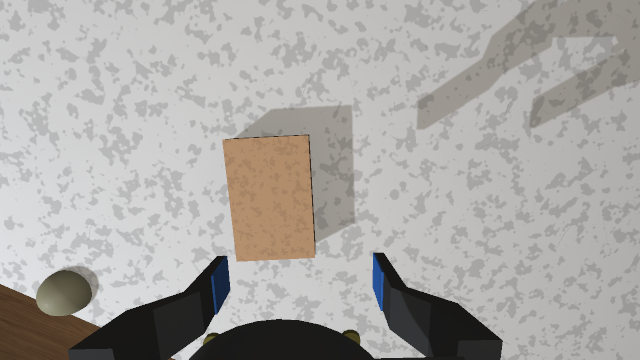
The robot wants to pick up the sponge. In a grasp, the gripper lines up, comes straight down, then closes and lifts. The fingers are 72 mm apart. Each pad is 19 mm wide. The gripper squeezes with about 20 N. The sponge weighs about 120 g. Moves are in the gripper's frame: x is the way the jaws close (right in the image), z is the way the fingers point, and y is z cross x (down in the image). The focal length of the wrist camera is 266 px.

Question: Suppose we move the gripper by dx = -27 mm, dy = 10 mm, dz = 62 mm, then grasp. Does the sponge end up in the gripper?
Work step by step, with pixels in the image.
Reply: Open fingertips: (220, 241) and (318, 239)
Their height above the table: 32 mm
Way in: clear.
Between the pads: nothing. They close 6 mm short of it.
Answer: No.

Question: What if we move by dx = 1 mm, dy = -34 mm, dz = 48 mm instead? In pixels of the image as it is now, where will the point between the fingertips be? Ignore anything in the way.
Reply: (304, 185)

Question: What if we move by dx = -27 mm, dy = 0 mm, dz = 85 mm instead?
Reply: (274, 217)

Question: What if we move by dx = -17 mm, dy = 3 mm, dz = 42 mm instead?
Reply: (279, 242)
